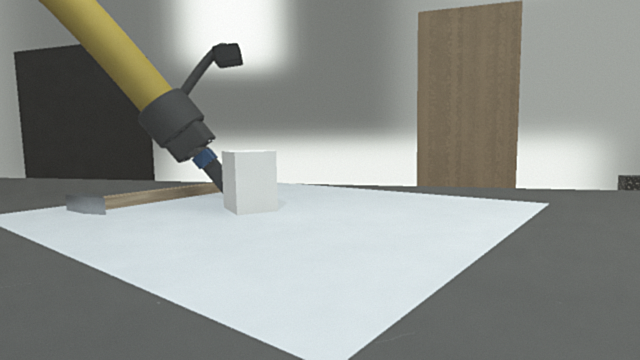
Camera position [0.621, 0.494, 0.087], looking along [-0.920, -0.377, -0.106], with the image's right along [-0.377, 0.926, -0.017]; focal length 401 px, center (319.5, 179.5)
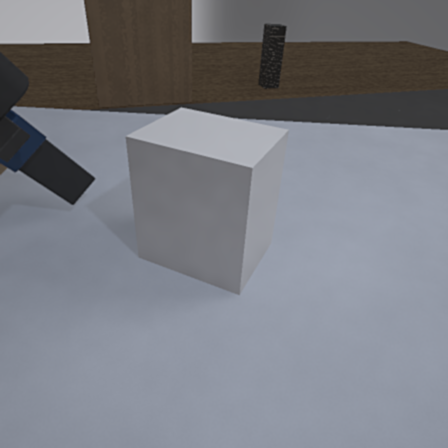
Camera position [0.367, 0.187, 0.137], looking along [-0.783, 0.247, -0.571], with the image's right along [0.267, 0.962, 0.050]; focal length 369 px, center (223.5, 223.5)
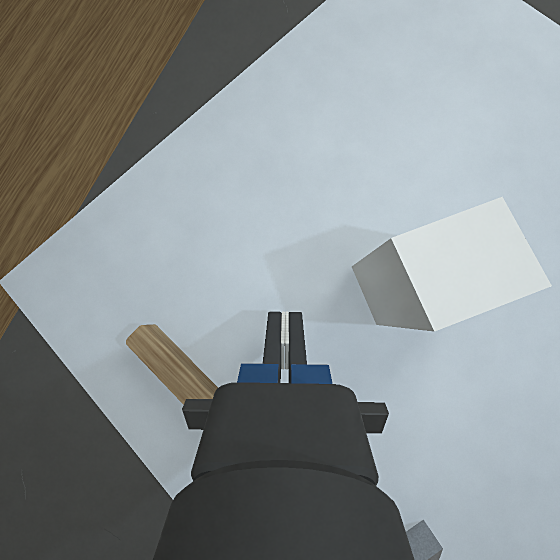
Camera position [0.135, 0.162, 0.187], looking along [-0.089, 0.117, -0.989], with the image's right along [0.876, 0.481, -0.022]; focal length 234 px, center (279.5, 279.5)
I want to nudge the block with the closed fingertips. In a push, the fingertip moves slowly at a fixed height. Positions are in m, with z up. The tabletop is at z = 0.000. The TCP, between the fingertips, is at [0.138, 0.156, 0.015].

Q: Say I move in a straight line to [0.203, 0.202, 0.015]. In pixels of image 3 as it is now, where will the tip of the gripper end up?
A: [393, 310]

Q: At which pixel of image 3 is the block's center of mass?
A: [426, 273]

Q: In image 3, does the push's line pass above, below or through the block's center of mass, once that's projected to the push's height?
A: Below it

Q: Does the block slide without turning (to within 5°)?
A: No.
